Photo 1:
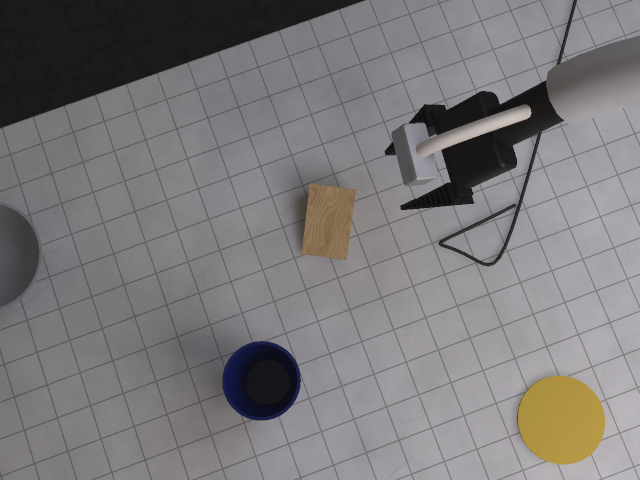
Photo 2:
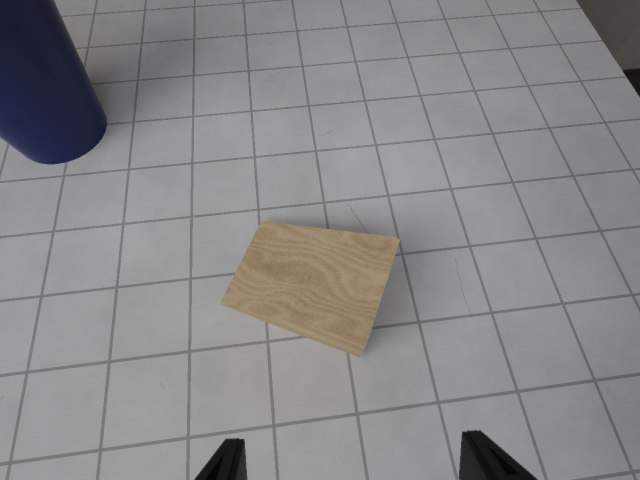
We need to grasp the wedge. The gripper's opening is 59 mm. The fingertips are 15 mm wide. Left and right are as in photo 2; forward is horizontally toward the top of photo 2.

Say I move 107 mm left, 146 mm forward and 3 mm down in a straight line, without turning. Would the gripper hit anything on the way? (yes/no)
no
